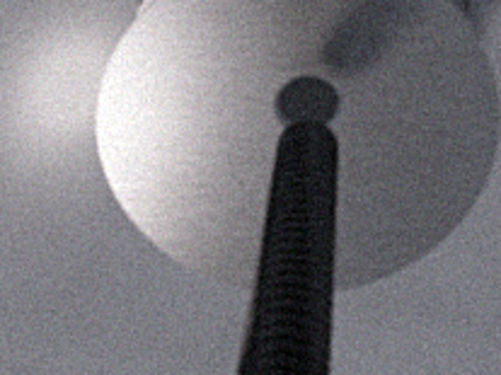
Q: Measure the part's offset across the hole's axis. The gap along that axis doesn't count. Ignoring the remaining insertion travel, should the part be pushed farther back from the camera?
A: Yes.

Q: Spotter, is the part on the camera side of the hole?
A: Yes

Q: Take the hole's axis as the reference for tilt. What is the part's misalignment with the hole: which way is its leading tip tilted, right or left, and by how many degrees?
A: Right, 3 degrees
